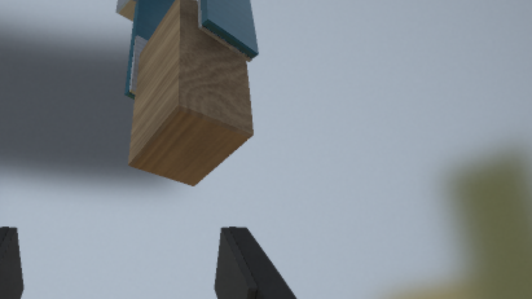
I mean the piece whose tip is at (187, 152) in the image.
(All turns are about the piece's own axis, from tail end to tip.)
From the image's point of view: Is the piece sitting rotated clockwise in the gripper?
no
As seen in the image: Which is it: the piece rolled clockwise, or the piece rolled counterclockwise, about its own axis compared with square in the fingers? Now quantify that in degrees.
counterclockwise, 10 deg
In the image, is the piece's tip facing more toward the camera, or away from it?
toward
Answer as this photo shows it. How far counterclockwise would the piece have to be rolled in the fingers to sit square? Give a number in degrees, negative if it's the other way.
-10
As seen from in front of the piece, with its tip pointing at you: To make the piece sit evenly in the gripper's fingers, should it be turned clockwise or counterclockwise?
clockwise
